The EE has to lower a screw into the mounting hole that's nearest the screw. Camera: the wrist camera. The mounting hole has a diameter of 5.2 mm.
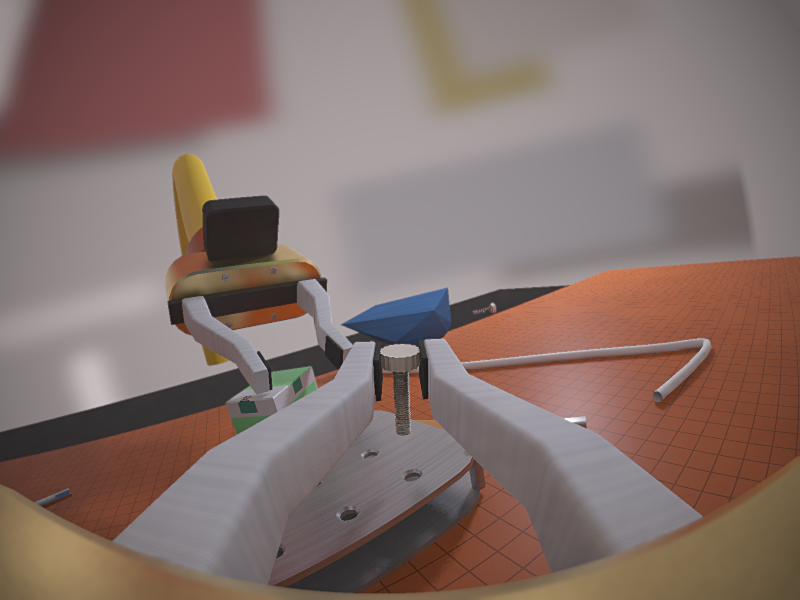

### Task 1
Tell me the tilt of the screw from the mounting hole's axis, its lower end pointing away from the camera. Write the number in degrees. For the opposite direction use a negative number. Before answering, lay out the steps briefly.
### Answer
Lower end at [403, 432]
20 mm back along its center line: [400, 375]
If it were straight, that would be at [389, 375]
The difference has a component of 2.3 px toward the camera
At about 0.99 px/mm, that's 2.3 / 0.99 = 2.3 mm
Its top leans asin(2.3 / 20) = 7° that way, so its lower end points away from the camera
=> 7

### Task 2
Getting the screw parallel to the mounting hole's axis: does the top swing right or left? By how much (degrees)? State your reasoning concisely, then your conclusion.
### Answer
Lower end at [403, 432]
20 mm back along its center line: [400, 375]
If it were straight, that would be at [389, 375]
The difference has a component of 10.8 px right
At about 3.32 px/mm, that's 10.8 / 3.32 = 3.3 mm
Its top leans asin(3.3 / 20) = 9° that way, so its lower end points left
=> 9 deg left

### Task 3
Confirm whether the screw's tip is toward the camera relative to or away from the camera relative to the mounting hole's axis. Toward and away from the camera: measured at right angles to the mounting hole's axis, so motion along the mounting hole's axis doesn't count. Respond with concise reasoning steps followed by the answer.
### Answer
Lower end at [403, 432], mounting hole at [411, 475]
Gap along the axis ≈ 12.7 mm
Pushed straight in, it lands at [411, 463]
Its miss has a component of 11.0 px away from the camera
Scale that way ≈ 1.61 px/mm
Offset = 11.0 / 1.61 = 6.8 mm
=> Away

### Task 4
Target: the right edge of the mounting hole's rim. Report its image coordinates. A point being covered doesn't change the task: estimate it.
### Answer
[419, 473]

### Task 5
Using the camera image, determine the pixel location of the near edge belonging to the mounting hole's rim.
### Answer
[412, 479]

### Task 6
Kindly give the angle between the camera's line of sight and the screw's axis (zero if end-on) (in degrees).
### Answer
57
